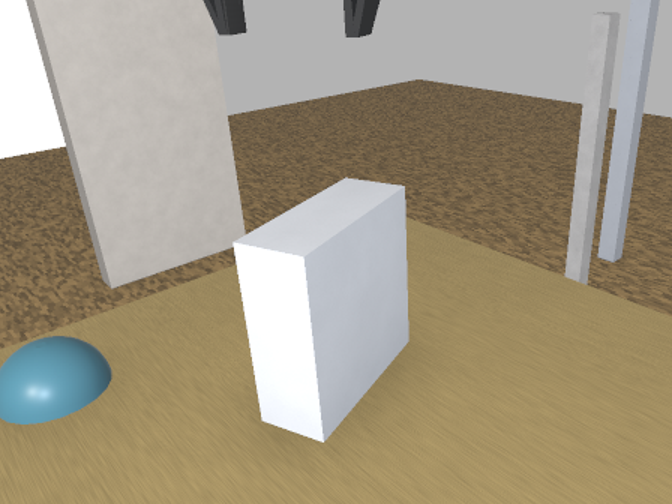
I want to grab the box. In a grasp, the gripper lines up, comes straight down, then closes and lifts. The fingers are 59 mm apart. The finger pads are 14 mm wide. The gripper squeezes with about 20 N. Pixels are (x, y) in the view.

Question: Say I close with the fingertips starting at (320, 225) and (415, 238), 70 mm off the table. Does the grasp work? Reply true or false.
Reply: true
